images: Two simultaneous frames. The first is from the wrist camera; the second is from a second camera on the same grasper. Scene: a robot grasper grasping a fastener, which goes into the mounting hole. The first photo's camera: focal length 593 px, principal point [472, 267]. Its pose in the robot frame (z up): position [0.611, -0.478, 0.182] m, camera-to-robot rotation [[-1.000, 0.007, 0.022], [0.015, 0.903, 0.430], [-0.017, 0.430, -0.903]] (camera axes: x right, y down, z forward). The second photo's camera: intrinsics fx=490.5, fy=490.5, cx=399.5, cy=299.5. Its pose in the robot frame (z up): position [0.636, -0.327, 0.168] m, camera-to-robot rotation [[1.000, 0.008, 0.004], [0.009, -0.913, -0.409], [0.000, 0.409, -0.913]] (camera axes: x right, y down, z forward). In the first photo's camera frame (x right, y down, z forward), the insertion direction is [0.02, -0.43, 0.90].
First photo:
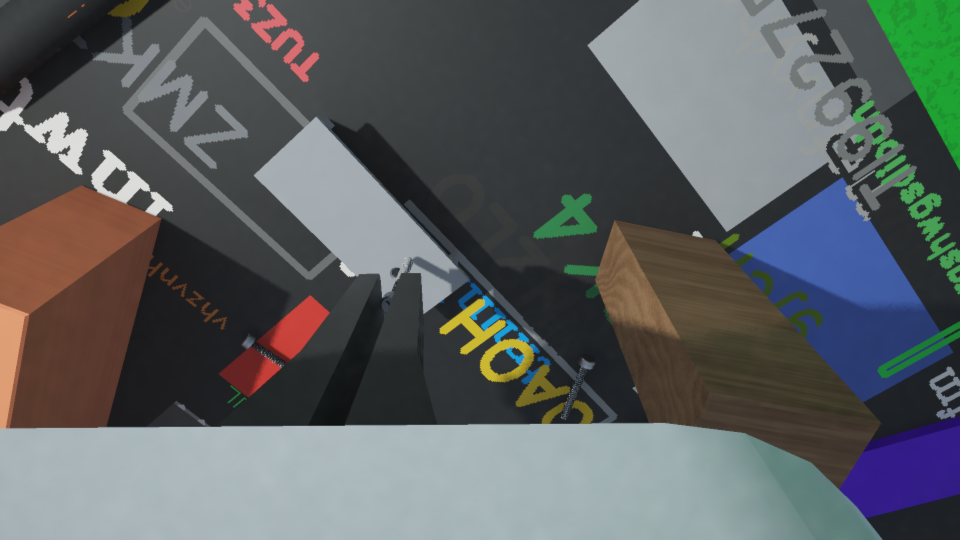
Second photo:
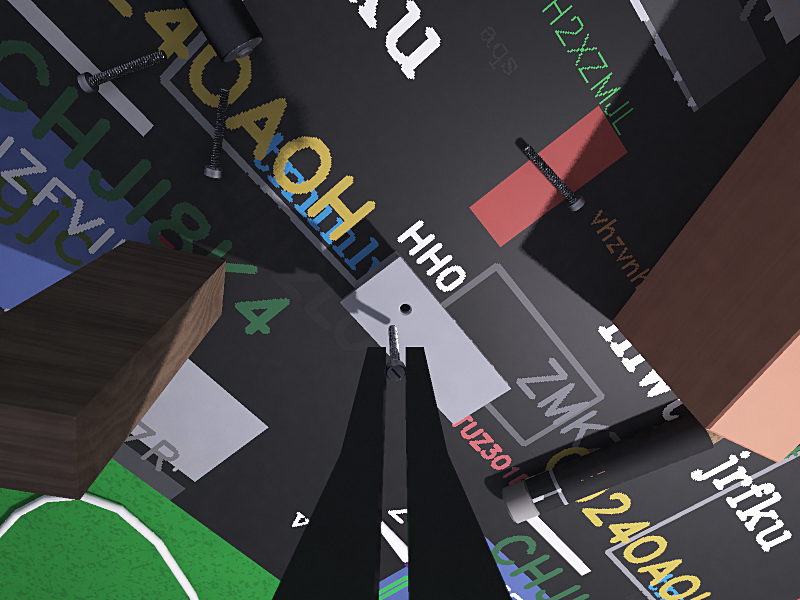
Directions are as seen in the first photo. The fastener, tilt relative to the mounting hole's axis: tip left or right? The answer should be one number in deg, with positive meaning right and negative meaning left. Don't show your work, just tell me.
2.6
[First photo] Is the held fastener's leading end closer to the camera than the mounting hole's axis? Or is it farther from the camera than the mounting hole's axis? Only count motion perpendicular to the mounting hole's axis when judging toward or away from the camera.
closer
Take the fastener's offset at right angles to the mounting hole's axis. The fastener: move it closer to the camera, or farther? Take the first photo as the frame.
Farther
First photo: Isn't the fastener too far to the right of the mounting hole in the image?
Yes
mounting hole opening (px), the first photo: [397, 273]
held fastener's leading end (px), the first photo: [408, 261]
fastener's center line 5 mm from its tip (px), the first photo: [405, 268]
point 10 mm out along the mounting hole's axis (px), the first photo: [392, 288]
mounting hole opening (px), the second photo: [405, 309]
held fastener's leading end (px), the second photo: [392, 328]
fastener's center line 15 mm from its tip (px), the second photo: [394, 350]
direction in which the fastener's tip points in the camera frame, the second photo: [-0.05, -0.41, 0.91]
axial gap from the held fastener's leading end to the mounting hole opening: 3 mm
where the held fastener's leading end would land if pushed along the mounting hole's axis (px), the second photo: [392, 324]
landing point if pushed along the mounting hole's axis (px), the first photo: [409, 256]
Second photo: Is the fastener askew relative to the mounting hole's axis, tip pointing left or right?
left
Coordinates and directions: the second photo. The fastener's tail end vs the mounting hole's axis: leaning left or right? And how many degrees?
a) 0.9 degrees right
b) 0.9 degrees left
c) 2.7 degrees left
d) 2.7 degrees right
d
